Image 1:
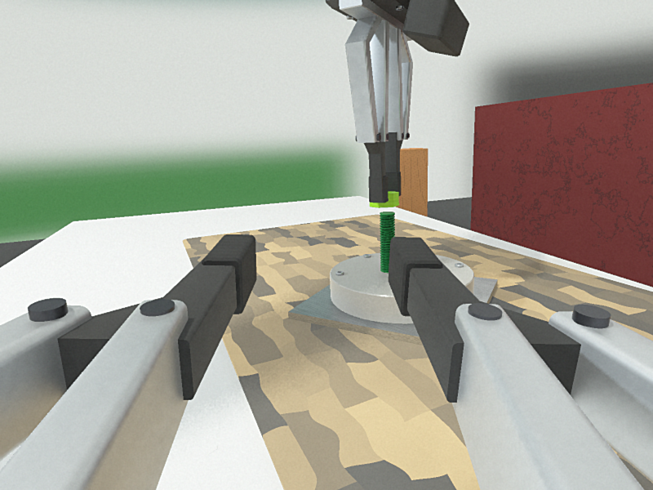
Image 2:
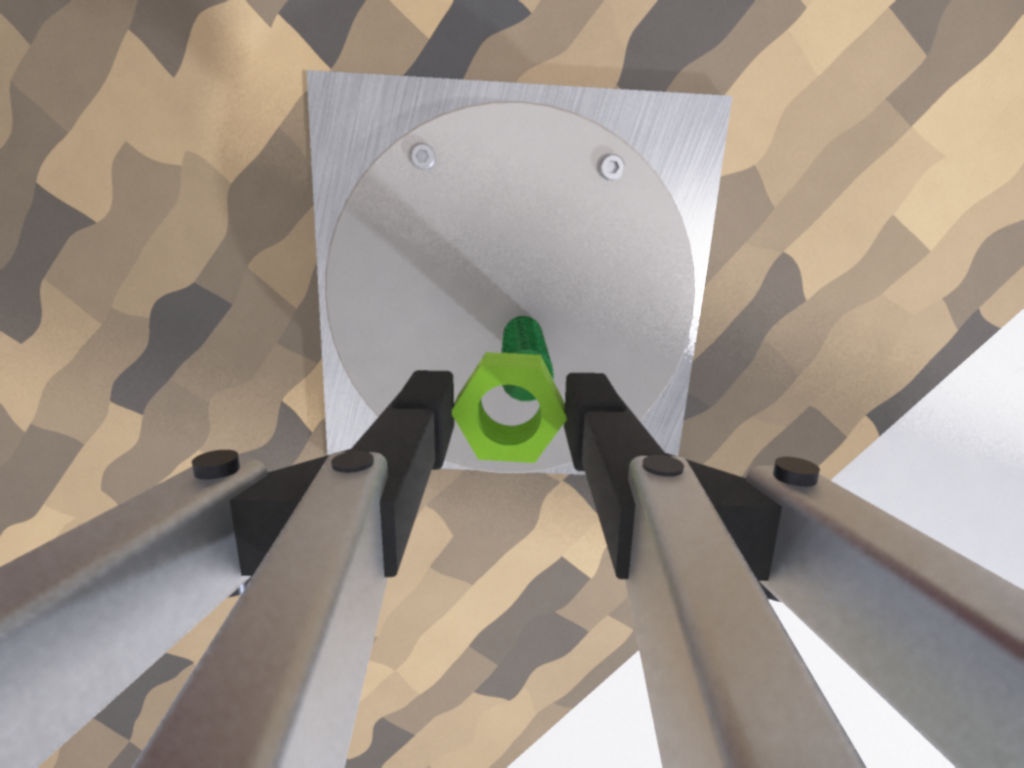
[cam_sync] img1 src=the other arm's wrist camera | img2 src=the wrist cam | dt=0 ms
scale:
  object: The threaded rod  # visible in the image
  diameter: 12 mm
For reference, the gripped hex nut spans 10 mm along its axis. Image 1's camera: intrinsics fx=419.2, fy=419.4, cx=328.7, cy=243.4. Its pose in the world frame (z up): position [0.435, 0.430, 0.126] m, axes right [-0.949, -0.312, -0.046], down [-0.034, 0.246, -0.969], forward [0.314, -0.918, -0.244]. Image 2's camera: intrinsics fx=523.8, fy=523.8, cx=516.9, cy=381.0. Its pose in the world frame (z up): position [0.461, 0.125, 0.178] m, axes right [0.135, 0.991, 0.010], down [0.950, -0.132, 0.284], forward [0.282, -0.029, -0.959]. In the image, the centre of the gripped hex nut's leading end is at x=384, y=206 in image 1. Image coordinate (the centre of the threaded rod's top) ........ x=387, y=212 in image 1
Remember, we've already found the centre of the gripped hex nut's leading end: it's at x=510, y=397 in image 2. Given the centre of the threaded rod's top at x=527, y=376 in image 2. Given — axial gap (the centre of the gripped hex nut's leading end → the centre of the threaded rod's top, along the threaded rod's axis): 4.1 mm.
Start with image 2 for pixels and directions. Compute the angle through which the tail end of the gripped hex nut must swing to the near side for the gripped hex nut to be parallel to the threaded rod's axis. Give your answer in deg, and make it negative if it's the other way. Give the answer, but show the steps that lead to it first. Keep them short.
If it were straight, the gripped hex nut would be seen about 18° from end-on
It's seen about 20° from end-on
Its tail end leans 20 - 18 = 2° to the far side, so its leading end points to the near side
=> 2
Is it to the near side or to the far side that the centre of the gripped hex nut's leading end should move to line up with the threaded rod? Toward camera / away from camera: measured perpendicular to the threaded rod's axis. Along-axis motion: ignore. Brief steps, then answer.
Image 2: leading end at x=510, y=397, threaded rod at x=527, y=376
Image 1: leading end at x=384, y=206, threaded rod at x=387, y=212
Let g be the gap along the axis, d the offset away from image 2's camera, and s the offset to the right in image 2
s ≈ -3.6 mm
In image 2 it looks 4.1 mm out along the axis: 0.28 g + 0.96 d + 0.06 s = 4.1
In image 1 it looks 4.8 mm out along the axis: 0.98 g + 0.05 d - 0.17 s = 4.8
Solving: g = 4.1 mm, d = 3.3 mm
=> near side
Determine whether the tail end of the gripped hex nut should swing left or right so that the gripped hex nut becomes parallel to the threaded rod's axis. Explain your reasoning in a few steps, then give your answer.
Leading end at x=510, y=397
10 mm back along its center line: x=508, y=415
If it were straight, that would be at x=510, y=414
The difference has a component of 2.0 px left
At about 5.26 px/mm, that's 2.0 / 5.26 = 0.4 mm
Its tail end leans asin(0.4 / 10) = 2° that way, so its leading end points right
=> right
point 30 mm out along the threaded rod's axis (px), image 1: x=386, y=171
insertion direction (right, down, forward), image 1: [0.05, 0.97, 0.24]
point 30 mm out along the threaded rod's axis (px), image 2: x=532, y=428
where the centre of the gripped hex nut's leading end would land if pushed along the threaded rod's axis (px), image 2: x=510, y=391
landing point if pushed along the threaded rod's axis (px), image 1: x=384, y=211
